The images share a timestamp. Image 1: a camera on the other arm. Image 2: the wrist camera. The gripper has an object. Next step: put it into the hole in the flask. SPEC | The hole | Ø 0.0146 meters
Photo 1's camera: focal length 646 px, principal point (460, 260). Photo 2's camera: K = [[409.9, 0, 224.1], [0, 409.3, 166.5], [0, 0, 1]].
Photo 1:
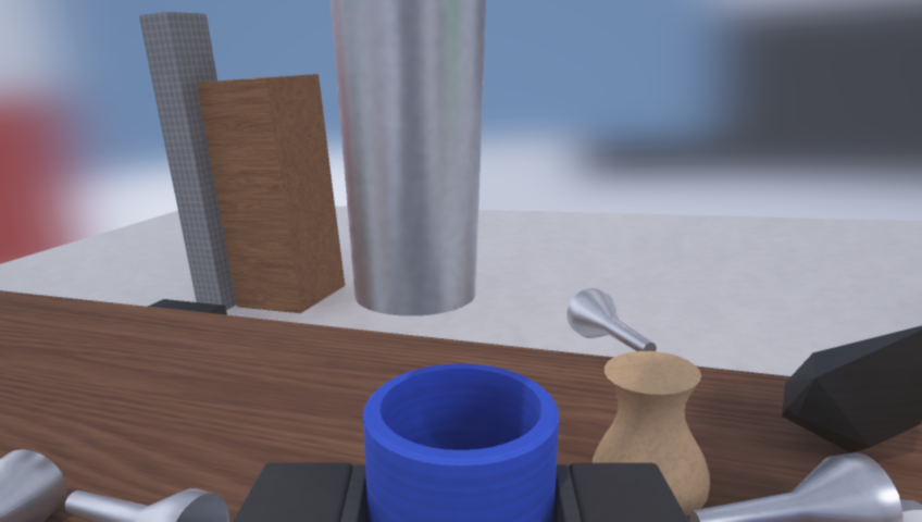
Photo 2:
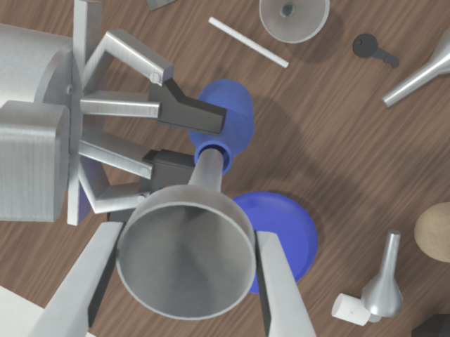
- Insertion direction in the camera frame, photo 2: [0.05, -0.37, 0.93]
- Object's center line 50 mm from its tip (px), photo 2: (197, 217)
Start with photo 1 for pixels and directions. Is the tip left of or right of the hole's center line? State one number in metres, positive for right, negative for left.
-0.0039
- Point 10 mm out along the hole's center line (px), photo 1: (460, 300)
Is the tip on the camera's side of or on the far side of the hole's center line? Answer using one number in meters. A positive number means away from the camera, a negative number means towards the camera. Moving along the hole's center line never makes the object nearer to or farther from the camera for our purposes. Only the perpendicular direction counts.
-0.0006
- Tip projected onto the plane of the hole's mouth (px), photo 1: (418, 408)
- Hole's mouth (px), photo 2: (213, 159)
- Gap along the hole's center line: 0.0109 m
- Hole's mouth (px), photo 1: (460, 404)
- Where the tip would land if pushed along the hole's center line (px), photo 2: (213, 151)
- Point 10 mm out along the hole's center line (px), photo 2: (211, 167)
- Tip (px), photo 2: (211, 159)
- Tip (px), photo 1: (415, 293)
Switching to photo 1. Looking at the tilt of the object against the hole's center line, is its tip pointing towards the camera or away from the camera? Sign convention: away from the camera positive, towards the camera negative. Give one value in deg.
0
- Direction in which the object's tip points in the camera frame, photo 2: [0.06, -0.37, 0.93]
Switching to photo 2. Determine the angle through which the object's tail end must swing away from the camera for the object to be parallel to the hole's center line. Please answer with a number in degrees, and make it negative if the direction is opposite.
0
